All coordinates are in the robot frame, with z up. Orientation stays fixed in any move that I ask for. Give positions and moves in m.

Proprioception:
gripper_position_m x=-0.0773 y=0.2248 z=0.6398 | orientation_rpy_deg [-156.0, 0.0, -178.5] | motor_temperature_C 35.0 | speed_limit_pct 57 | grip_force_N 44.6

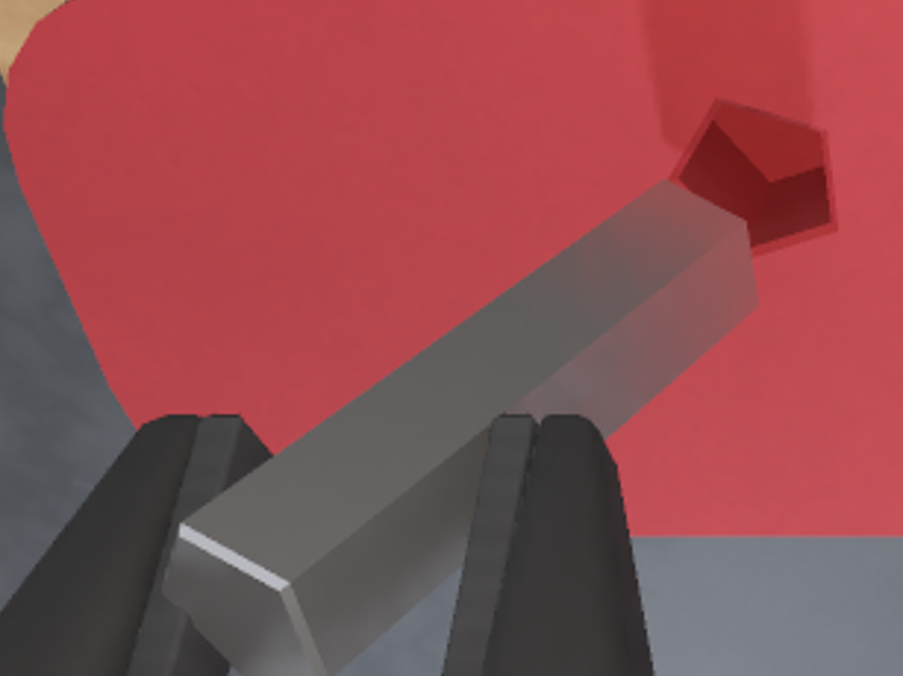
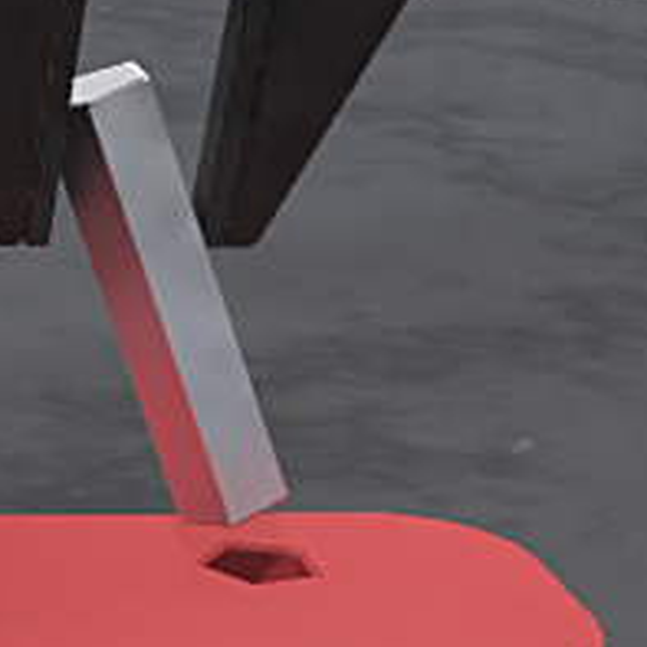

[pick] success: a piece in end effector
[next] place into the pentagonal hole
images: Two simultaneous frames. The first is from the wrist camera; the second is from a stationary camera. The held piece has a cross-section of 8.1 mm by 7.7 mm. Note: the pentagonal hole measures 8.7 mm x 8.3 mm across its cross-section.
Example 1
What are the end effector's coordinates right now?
x=-0.0773 y=0.2248 z=0.6398

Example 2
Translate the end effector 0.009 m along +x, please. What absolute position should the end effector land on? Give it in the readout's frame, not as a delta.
x=-0.0683 y=0.2248 z=0.6398

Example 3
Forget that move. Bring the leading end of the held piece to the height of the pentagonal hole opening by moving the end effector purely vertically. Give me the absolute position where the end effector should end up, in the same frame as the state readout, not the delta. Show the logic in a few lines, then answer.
Now at x=-0.0773 y=0.2248 z=0.6398
Move by x=0.0000 y=0.0000 z=-0.0051
x: -0.0773 + 0.0000 = -0.0773
y: 0.2248 + 0.0000 = 0.2248
z: 0.6398 - 0.0051 = 0.6347
=> x=-0.0773 y=0.2248 z=0.6347

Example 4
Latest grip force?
44.6 N
